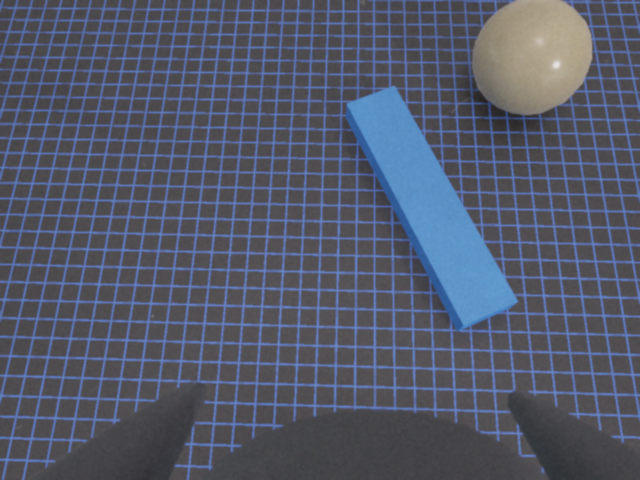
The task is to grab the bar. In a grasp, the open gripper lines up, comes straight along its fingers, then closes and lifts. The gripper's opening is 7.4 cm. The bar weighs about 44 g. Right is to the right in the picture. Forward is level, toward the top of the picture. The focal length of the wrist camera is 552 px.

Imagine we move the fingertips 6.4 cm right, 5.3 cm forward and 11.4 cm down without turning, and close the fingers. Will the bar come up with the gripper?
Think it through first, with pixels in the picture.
Open fingertips: (401, 299) and (559, 302)
Their height above the table: 0.9 cm
Way in: clear.
The fingers overlap it by 0.7 cm from their tips.
Width at the pads: 3.1 cm
Once gripped, the pads press on it about 10° from head-on.
Weight: about 44 g
Center of mass: (424, 201)
The pads can hold that.
Answer: Yes
